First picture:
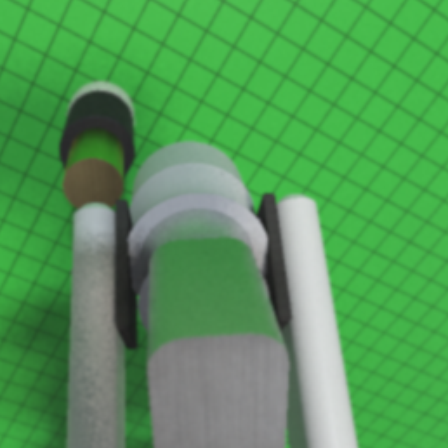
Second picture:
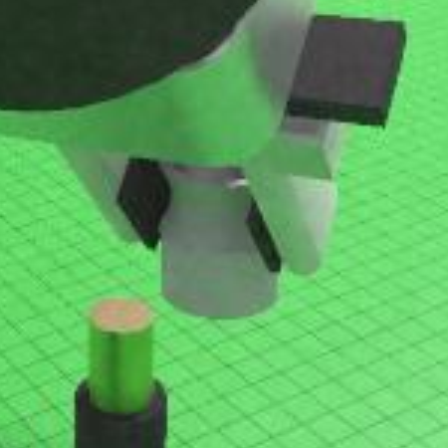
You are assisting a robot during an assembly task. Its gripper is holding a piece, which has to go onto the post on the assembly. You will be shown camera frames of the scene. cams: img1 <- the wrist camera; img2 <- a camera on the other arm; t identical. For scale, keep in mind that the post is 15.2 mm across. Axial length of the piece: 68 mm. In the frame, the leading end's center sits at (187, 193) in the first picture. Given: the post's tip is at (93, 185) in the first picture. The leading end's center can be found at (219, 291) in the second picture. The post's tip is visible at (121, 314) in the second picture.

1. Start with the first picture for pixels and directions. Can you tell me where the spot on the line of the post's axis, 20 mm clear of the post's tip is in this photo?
(88, 224)
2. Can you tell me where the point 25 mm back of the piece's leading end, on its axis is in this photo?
(195, 244)
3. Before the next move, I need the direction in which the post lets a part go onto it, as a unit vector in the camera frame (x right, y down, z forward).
[-0.08, -0.45, 0.89]
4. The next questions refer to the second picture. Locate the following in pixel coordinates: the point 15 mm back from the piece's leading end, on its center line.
(220, 229)
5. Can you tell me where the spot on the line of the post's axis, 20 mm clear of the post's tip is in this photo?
(121, 237)
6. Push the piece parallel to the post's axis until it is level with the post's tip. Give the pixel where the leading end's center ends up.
(217, 334)
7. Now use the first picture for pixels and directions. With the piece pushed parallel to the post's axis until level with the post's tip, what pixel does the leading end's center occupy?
(183, 174)
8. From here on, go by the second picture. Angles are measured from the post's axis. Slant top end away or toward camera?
toward
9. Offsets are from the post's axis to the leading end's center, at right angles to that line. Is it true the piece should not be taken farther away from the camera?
No
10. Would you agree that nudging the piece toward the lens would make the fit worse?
Yes
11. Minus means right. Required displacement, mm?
22 mm
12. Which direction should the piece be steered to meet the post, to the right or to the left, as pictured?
It should be steered to the left.
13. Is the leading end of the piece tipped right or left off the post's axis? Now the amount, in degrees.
right, 1 degree
